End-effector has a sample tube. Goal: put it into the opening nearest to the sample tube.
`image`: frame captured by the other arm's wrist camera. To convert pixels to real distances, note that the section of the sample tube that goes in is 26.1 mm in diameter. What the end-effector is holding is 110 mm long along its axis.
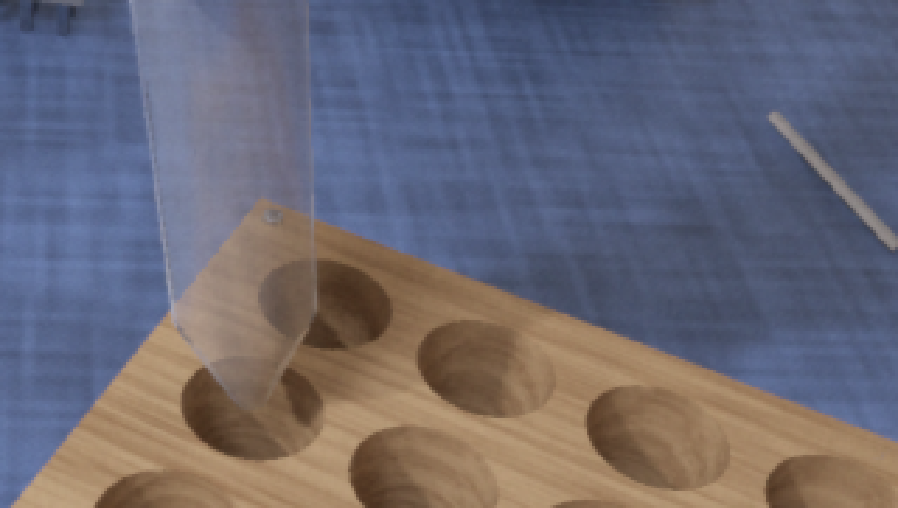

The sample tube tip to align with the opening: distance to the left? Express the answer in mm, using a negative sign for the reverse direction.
-0.6
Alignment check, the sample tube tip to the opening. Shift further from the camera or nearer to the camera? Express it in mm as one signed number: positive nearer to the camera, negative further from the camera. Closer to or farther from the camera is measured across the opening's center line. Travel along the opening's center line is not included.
-0.4
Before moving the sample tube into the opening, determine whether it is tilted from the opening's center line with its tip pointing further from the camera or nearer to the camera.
Further
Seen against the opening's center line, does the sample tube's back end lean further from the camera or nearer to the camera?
Nearer
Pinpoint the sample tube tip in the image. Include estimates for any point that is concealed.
[251, 397]
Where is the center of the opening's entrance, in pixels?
[252, 407]
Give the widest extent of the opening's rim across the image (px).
145
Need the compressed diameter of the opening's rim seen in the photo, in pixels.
102
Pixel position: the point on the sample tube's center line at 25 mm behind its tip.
[243, 300]
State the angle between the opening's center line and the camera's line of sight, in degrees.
45
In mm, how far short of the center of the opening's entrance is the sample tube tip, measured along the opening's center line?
2.8 mm
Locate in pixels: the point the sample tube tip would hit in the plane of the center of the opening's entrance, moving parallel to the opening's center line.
[249, 408]
